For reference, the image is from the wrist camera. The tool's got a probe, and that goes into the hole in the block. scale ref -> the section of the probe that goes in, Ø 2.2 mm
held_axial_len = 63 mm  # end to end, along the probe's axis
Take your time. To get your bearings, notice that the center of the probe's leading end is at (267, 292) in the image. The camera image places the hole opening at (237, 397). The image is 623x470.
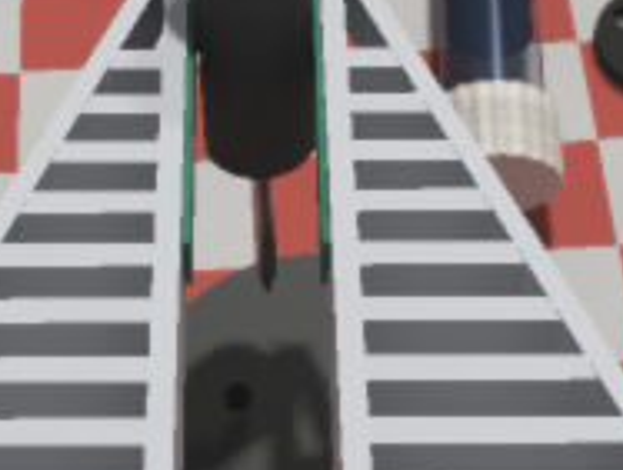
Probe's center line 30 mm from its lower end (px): (256, 69)
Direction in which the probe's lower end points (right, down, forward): [0.04, 0.79, 0.61]
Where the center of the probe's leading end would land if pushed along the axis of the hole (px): (267, 332)

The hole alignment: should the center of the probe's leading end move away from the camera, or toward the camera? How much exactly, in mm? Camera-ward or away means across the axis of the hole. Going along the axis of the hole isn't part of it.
Toward, 7.4 mm

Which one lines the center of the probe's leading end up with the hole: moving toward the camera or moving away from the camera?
Toward

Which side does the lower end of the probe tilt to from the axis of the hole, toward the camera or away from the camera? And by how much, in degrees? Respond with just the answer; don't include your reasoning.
Toward, 20 degrees

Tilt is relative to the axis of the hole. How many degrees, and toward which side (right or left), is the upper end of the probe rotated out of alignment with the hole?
2° to the left
